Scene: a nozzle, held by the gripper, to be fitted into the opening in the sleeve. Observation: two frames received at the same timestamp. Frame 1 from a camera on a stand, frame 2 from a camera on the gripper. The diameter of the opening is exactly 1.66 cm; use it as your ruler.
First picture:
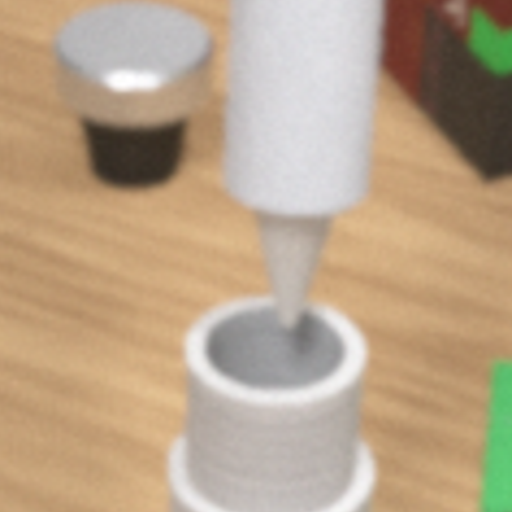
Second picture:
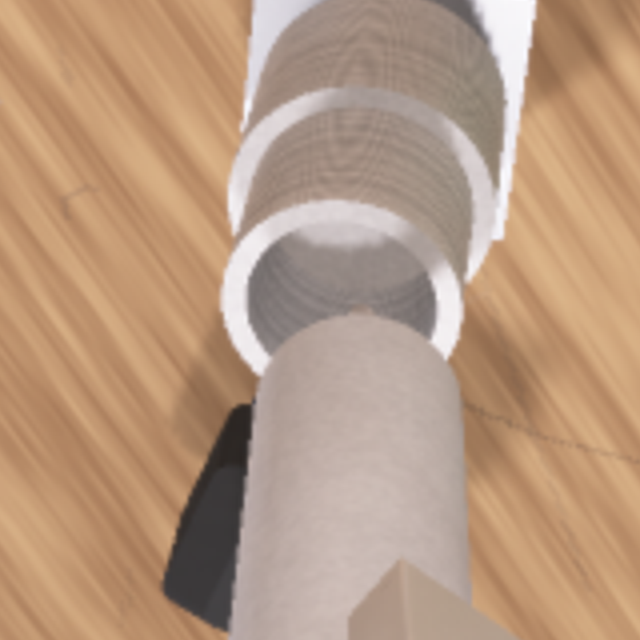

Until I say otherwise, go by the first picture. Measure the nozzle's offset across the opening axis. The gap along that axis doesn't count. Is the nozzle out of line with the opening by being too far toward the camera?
No
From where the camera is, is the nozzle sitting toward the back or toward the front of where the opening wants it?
back
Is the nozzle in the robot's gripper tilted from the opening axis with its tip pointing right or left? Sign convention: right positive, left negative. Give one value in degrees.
-0.9
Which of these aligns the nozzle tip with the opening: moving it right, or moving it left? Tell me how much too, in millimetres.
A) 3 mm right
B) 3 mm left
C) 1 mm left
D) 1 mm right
C
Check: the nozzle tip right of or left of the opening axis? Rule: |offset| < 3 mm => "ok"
ok
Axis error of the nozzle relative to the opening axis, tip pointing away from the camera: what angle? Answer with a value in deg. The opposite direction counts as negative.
-8.3
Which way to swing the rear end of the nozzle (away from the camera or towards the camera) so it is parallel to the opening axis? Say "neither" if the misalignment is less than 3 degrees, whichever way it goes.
towards
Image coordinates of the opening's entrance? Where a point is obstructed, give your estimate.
(275, 348)
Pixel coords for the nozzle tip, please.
(288, 322)
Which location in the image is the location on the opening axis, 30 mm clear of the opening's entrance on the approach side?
(283, 120)
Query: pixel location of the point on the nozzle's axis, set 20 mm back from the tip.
(297, 160)
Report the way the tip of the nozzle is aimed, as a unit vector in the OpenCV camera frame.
[-0.05, 0.85, 0.53]
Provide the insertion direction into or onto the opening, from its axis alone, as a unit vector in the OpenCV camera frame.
[-0.03, 0.76, 0.65]
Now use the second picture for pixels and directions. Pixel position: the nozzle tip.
(361, 315)
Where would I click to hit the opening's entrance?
(341, 306)
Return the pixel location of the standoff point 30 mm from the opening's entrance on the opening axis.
(299, 514)
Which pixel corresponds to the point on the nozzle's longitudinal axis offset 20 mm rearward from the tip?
(358, 425)
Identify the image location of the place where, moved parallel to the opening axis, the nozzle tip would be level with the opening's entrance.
(364, 300)
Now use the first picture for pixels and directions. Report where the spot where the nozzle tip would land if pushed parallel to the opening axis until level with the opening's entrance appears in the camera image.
(287, 340)
